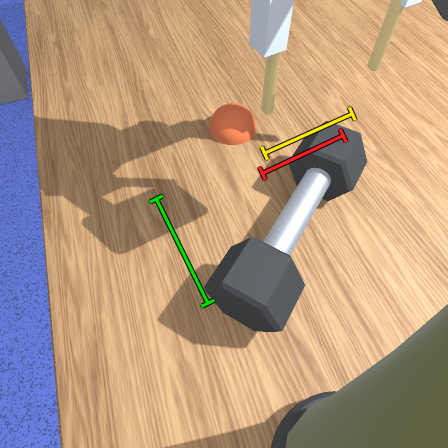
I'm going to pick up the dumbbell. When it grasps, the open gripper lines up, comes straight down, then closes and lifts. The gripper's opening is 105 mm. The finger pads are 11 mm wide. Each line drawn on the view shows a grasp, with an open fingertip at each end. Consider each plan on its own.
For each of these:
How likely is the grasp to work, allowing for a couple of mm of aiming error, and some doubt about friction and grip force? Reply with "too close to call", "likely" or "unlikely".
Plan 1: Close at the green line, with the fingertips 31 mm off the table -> unlikely
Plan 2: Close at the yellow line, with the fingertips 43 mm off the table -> unlikely
